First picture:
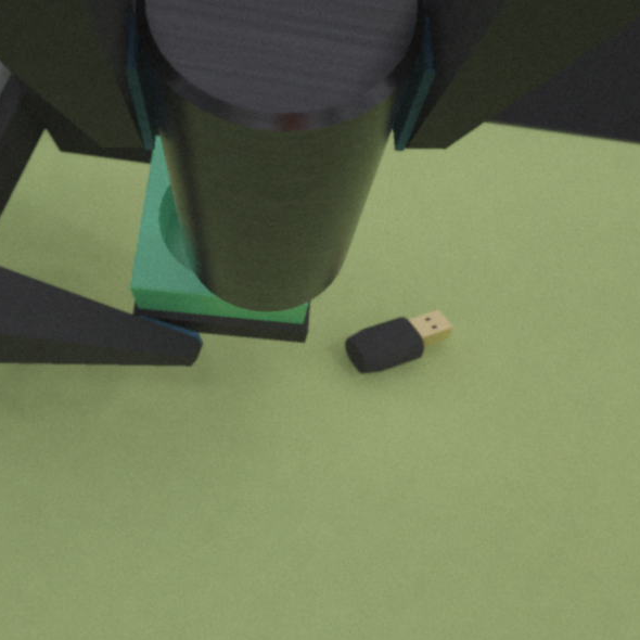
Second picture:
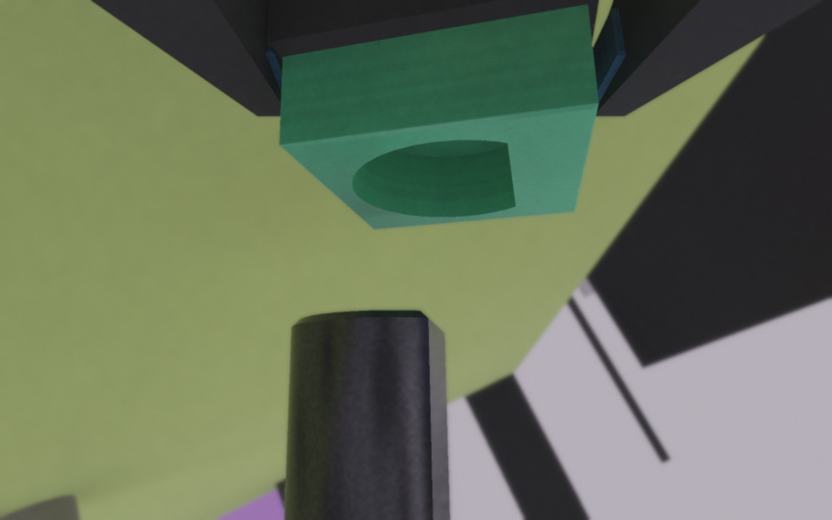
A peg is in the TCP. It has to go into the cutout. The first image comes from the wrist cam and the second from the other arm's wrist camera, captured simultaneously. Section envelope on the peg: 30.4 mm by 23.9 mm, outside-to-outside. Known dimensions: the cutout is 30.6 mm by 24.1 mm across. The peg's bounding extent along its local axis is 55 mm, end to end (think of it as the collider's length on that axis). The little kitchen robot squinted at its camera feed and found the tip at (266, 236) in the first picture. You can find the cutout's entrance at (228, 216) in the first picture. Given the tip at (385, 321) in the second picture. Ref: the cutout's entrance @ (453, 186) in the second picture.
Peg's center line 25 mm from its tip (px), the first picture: (271, 161)
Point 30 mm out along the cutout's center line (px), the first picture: (224, 134)
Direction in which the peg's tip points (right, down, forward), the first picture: [-0.04, 0.31, 0.95]
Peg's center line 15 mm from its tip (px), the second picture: (386, 415)
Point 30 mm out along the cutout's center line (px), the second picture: (461, 390)
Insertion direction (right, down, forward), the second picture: [-0.02, -0.98, 0.22]
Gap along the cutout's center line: 18.9 mm
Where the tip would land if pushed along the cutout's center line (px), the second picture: (384, 212)
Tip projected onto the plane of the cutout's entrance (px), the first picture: (263, 276)
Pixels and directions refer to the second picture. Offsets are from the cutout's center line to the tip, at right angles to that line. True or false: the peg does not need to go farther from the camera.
True
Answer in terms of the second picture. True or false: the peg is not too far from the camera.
False
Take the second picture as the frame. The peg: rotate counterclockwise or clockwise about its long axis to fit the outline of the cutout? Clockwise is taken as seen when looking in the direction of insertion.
Counterclockwise
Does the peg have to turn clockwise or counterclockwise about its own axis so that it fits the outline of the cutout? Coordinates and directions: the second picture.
Counterclockwise
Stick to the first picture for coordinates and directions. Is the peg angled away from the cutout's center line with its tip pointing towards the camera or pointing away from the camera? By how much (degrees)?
0 deg
